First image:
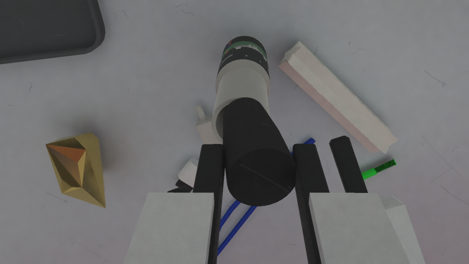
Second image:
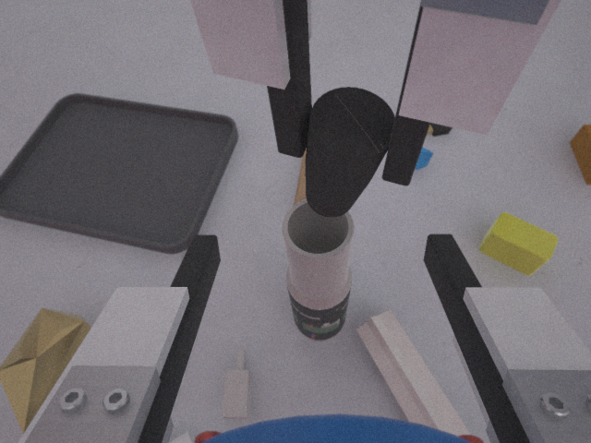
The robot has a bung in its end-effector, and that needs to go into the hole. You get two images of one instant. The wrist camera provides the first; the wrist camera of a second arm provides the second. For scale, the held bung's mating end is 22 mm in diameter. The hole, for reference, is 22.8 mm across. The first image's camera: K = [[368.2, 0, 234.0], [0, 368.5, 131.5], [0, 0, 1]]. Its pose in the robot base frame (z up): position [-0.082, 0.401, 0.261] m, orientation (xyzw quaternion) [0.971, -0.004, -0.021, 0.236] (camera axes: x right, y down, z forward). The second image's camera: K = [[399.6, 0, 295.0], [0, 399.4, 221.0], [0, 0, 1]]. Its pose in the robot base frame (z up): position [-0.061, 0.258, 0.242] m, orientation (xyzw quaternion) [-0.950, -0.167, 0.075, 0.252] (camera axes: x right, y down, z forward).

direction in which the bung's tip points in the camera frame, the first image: [-0.12, -0.51, 0.85]
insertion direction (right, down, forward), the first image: [0.04, -0.46, 0.89]
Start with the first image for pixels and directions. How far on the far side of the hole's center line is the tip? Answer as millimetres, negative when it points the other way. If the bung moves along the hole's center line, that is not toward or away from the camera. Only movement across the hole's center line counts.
-9
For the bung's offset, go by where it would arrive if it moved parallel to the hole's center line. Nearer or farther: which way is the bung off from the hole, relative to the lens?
Nearer
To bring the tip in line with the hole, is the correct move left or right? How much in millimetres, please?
left, 1 mm
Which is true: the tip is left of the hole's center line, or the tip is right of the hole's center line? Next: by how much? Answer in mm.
right, 1 mm
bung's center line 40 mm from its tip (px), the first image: x=261, y=174
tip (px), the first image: x=244, y=116
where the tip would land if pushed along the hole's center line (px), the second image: x=329, y=209
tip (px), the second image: x=330, y=195
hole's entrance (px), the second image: x=317, y=226
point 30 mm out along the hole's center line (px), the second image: x=316, y=178
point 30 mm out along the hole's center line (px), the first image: x=238, y=159
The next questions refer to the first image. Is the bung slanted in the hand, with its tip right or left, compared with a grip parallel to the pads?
left
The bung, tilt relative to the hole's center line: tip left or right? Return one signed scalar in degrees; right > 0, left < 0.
-9.2
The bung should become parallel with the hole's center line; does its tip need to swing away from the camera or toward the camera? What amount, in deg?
away, 3.1°
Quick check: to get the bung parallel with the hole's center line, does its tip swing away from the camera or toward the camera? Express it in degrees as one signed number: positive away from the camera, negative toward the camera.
3.1
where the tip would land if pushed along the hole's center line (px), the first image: x=244, y=107
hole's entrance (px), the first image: x=240, y=124
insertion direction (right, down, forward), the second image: [0.06, 0.50, 0.86]
